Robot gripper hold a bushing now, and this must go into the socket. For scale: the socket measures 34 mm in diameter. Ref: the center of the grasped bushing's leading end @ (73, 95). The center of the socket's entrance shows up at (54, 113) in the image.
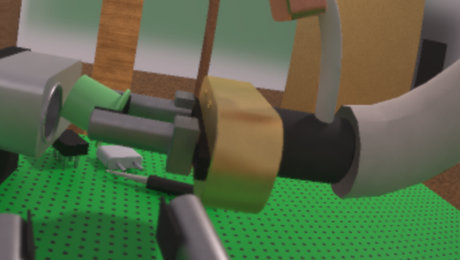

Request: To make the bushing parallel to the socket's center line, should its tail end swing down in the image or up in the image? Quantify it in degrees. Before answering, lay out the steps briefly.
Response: Leading end at (73, 95)
10 mm back along its center line: (86, 103)
If it were straight, that would be at (87, 98)
The difference has a component of 4.9 px down in the image
At about 1.52 px/mm, that's 4.9 / 1.52 = 3.2 mm
Its tail end leans asin(3.2 / 10) = 19° that way, so its leading end points up in the image
=> up, 19°
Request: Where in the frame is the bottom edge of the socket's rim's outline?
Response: (48, 138)
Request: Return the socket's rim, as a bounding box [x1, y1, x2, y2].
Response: [45, 88, 62, 138]
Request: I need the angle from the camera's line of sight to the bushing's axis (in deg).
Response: 79°
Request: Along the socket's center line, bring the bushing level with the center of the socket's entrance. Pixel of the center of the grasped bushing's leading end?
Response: (60, 93)
